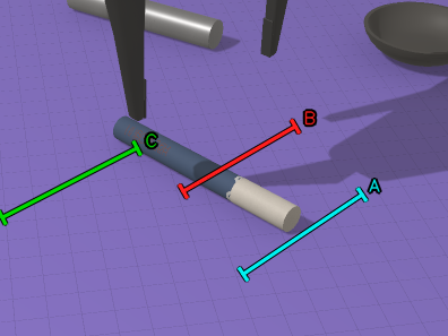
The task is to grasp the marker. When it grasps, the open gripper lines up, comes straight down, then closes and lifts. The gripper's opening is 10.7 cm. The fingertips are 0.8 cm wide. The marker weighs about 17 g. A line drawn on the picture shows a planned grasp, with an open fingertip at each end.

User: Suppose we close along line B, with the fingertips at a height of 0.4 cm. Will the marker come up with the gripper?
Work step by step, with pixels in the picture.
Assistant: Open fingertips: [183, 191] and [295, 126]
Way in: clear.
The fingers overlap it by 1.2 cm from their tips.
Width at the pads: 1.5 cm
Once gripped, the pads press on it head-on.
Weight: about 17 g
Center of mass: [202, 170], 0.3 cm horizontally from the middle of where it's gripped
The pads can hold that.
Answer: Yes
